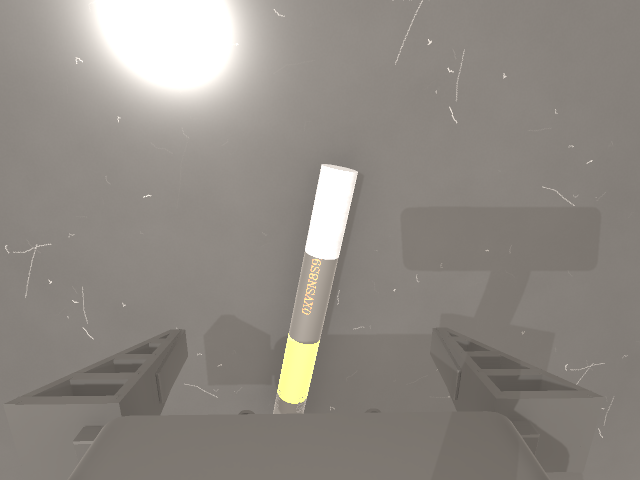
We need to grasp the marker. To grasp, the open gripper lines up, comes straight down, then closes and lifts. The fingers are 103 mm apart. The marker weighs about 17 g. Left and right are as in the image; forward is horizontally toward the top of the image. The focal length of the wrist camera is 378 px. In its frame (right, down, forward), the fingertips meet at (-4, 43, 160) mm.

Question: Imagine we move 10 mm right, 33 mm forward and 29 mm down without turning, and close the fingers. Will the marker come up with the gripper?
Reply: Yes

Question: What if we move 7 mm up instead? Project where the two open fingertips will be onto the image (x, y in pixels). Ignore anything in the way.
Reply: (181, 352) and (436, 350)

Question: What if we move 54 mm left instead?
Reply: (55, 345) and (304, 343)

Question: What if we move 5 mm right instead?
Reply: (199, 342) and (443, 340)

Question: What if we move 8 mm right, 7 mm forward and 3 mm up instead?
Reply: (201, 331) and (453, 329)

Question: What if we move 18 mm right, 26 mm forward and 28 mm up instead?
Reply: (207, 322) and (516, 320)

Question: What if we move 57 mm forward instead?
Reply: (170, 210) and (444, 211)
